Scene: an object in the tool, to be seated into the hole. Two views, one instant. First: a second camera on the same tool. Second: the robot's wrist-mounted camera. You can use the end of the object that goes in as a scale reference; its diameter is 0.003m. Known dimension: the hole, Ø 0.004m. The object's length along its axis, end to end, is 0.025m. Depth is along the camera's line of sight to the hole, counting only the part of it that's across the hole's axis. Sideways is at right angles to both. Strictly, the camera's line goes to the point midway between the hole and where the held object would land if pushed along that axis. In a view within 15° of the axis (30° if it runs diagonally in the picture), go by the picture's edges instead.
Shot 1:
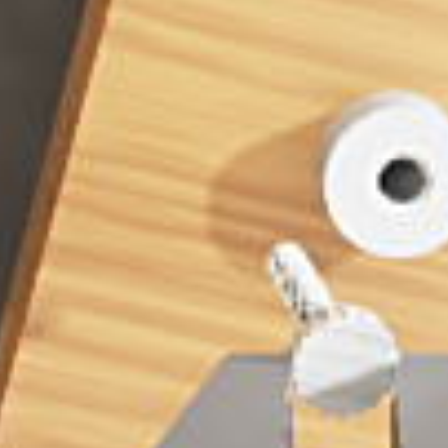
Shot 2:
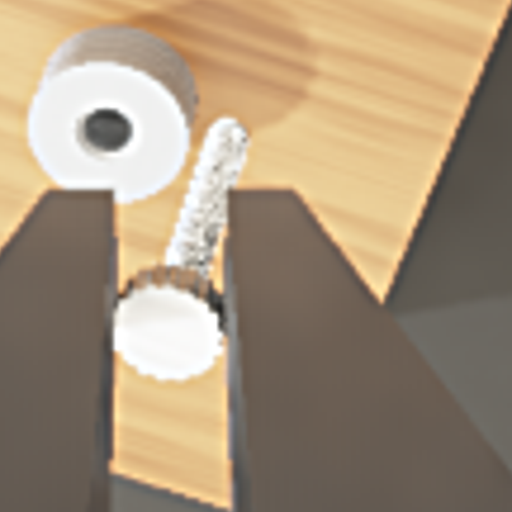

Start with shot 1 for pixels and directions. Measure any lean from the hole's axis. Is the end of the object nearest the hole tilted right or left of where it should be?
left

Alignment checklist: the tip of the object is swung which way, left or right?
left

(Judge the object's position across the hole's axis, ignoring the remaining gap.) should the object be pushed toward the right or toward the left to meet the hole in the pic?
toward the right

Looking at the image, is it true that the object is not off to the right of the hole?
Yes

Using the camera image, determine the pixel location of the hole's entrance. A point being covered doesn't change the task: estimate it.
(401, 182)

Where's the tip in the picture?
(285, 261)

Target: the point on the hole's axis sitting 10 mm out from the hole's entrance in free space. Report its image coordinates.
(424, 215)

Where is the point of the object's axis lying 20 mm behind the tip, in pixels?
(333, 344)

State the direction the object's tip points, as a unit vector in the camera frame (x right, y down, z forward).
[-0.19, -0.25, 0.95]

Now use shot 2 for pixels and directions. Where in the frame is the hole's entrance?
(107, 133)

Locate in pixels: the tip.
(230, 135)

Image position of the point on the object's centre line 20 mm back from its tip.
(179, 292)

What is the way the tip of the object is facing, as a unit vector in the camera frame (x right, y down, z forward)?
[0.19, -0.46, 0.87]

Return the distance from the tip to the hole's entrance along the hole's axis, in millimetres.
6.1 mm

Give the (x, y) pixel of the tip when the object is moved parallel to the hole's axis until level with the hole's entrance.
(239, 93)

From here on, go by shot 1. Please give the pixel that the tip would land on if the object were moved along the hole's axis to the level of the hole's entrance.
(276, 240)

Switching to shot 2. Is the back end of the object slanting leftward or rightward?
It slants leftward.

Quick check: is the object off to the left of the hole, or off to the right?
It's off to the right.

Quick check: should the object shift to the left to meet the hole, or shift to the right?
It should shift to the left.
